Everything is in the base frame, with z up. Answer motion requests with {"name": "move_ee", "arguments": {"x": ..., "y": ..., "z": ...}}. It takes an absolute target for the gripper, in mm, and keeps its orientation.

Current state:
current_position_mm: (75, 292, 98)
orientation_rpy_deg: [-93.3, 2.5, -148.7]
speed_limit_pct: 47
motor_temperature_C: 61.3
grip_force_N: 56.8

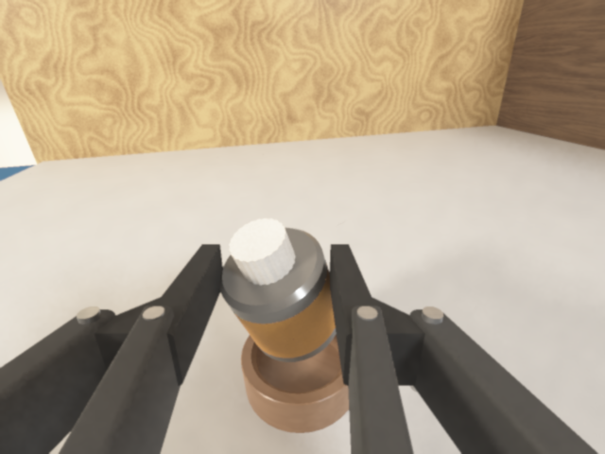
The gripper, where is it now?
(75, 292, 98)
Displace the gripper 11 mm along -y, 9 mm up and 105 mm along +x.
{"name": "move_ee", "arguments": {"x": 180, "y": 281, "z": 107}}
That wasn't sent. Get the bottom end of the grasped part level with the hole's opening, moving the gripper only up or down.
{"name": "move_ee", "arguments": {"x": 75, "y": 292, "z": 81}}
